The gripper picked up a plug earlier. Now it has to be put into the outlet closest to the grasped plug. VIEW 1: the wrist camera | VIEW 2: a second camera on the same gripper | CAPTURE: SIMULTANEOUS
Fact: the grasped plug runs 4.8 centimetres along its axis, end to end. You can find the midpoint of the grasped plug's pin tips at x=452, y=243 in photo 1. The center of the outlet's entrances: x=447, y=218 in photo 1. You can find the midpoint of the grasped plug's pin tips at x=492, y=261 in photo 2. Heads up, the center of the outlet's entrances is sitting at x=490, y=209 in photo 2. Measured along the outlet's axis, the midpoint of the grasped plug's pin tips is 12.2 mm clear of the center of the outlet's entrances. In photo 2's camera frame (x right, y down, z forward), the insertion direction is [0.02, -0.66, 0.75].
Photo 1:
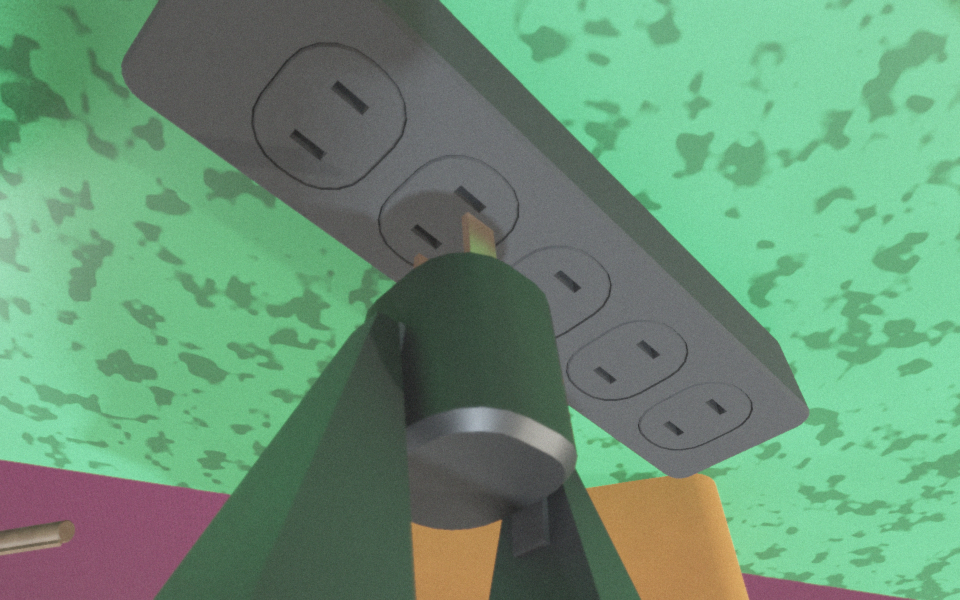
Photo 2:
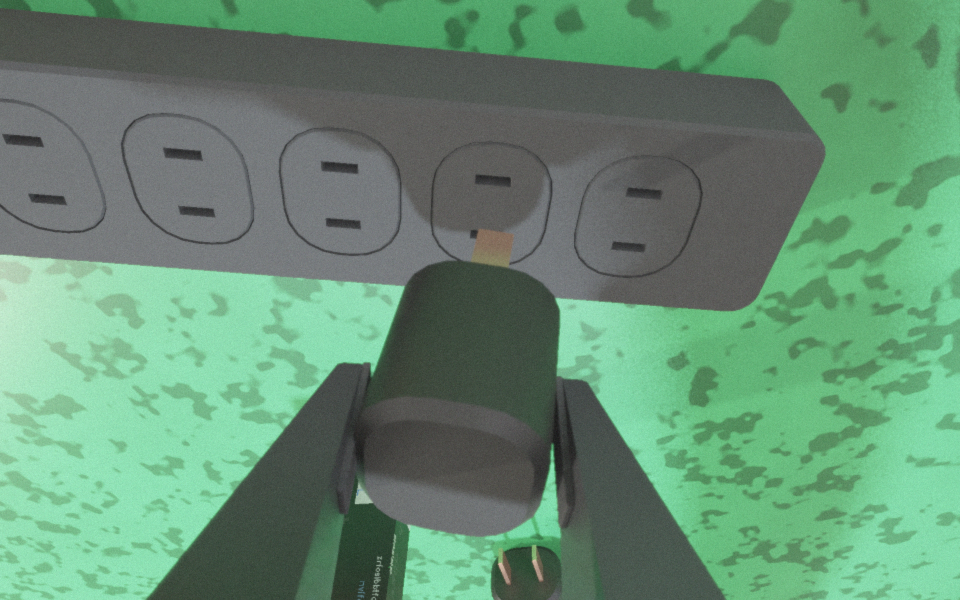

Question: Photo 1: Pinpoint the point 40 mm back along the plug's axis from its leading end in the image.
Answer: x=462, y=434
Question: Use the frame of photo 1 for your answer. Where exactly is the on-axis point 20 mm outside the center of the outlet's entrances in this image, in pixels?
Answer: x=441, y=283
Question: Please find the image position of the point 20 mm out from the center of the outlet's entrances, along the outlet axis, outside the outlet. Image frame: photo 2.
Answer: x=489, y=273
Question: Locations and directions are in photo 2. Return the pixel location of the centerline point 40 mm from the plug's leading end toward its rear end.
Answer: x=456, y=435
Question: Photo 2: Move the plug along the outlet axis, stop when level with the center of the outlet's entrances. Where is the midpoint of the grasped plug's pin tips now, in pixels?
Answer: x=493, y=223
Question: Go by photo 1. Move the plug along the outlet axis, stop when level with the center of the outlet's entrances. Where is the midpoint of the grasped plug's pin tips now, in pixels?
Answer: x=456, y=205
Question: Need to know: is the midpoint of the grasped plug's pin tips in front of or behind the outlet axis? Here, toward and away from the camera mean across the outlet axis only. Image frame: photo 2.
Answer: behind
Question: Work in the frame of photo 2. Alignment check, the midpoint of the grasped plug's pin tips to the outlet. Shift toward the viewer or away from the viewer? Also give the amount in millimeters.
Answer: toward, 3.4 mm
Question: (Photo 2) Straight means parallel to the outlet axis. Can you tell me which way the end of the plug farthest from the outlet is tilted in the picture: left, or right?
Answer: Left
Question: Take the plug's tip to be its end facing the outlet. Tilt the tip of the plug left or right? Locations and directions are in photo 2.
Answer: Left
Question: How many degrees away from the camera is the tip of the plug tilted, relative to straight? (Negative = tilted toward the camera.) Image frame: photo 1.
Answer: -4.3°
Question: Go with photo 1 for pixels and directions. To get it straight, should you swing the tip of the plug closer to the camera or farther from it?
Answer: farther
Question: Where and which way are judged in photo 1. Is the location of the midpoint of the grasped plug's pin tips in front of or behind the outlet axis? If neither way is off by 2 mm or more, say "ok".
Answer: in front
